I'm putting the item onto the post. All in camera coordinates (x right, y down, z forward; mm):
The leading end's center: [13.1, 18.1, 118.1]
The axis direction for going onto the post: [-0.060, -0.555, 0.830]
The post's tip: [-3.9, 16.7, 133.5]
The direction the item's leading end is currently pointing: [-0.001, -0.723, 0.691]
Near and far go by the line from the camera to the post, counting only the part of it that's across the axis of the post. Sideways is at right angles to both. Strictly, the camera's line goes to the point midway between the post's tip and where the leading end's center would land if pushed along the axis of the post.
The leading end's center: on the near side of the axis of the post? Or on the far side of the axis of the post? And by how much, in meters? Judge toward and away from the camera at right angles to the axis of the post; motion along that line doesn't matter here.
Near side, 0.0054 m

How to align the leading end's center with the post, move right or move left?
Left

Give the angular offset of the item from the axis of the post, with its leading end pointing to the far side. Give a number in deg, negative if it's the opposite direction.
-12.0

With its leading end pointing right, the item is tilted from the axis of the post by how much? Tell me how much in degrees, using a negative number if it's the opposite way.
4.8
